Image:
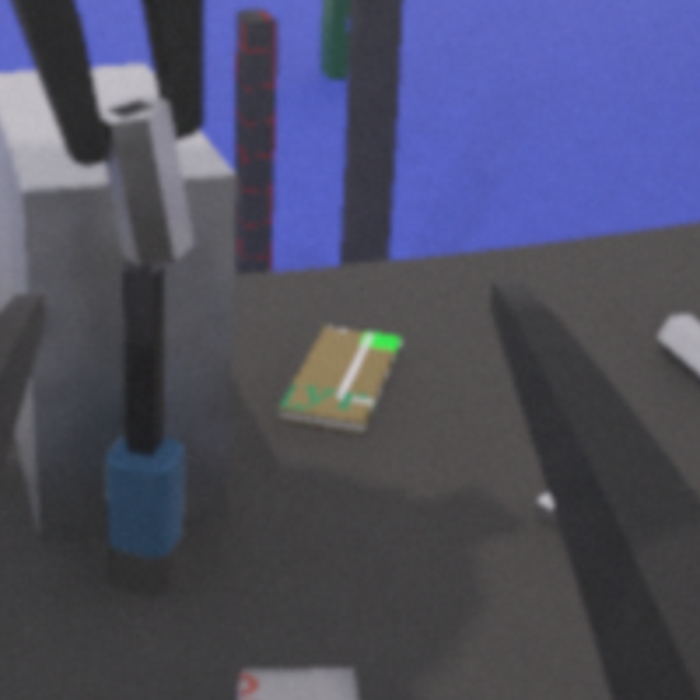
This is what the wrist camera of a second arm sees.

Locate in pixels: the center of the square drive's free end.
(143, 259)
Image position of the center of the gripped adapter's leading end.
(158, 250)
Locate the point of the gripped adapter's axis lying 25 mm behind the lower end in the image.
(135, 128)
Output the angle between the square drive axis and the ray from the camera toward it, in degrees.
65°
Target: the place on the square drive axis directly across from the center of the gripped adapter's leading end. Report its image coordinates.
(143, 246)
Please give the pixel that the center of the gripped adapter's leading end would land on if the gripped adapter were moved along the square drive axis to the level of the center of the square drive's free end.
(158, 264)
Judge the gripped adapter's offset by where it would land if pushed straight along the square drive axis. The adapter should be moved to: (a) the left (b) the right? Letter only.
a
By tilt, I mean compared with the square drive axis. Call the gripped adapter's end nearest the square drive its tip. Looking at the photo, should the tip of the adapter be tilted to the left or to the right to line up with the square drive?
To the left.
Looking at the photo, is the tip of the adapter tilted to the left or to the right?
To the right.
